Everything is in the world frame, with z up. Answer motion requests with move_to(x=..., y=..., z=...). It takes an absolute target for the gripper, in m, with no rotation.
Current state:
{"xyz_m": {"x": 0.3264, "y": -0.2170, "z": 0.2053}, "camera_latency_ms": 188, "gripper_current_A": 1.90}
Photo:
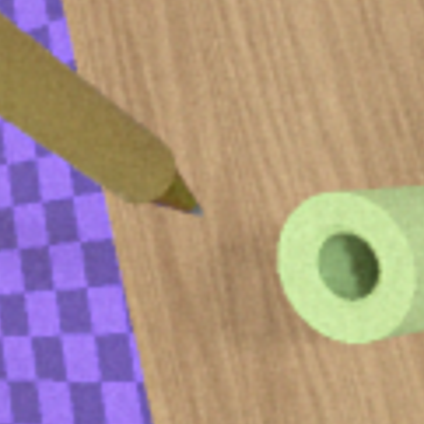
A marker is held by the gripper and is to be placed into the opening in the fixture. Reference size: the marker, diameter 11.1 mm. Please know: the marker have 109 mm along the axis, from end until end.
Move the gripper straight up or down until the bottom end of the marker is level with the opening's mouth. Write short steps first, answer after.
Now at {"x": 0.3264, "y": -0.2170, "z": 0.2053}
Move by {"x": 0.0000, "y": 0.0000, "z": -0.0239}
x: 0.3264 + 0.0000 = 0.3264
y: -0.2170 + 0.0000 = -0.2170
z: 0.2053 - 0.0239 = 0.1814
Answer: move_to(x=0.3264, y=-0.2170, z=0.1814)
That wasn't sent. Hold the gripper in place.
move_to(x=0.3264, y=-0.2170, z=0.2053)
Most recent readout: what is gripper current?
1.90 A
